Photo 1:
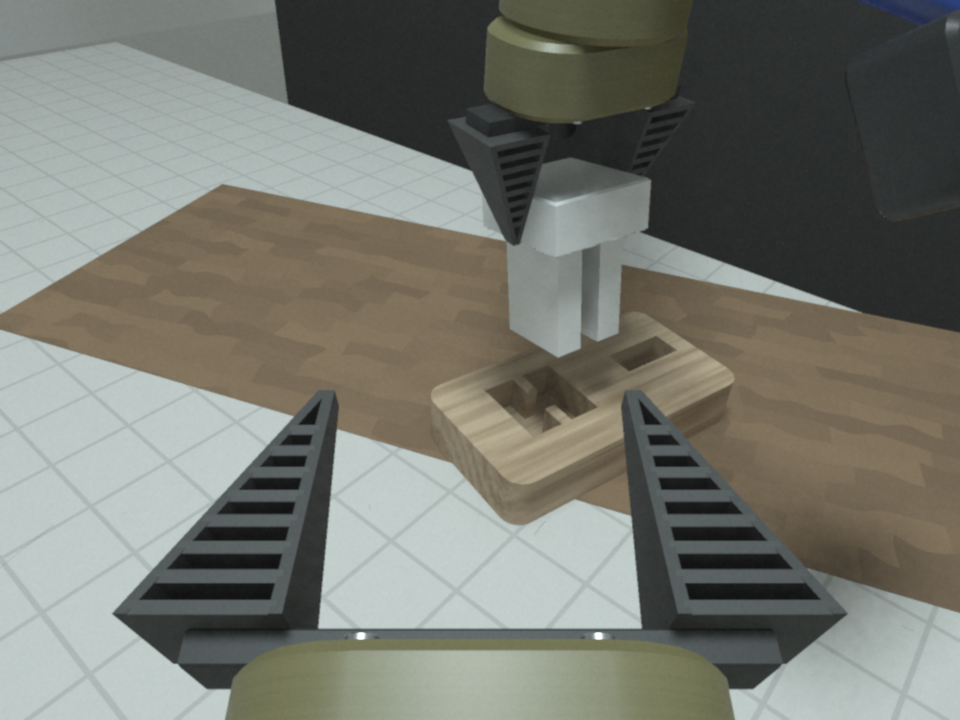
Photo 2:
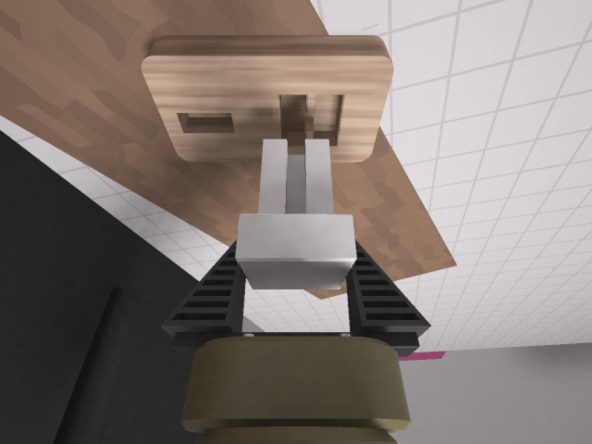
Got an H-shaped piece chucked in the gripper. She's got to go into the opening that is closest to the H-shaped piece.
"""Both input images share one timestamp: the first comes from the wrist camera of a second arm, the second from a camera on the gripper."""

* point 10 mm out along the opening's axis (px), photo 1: (542, 381)
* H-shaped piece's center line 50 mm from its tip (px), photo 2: (296, 237)
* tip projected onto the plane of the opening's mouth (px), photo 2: (296, 123)
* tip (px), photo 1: (563, 330)
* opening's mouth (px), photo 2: (310, 123)
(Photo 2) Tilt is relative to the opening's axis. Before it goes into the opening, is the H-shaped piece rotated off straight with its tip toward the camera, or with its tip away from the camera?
It's rotated with its tip toward the camera.
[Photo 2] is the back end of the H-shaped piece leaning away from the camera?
yes
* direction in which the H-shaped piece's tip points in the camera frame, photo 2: [0.00, -0.89, 0.45]
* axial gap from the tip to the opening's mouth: 36 mm
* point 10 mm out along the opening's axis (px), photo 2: (310, 132)
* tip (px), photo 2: (296, 160)
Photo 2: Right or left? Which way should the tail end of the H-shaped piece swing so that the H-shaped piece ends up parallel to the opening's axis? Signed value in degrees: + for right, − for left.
0
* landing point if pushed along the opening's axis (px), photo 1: (555, 390)
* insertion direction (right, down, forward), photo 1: [-0.03, 0.80, 0.60]
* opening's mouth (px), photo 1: (541, 397)
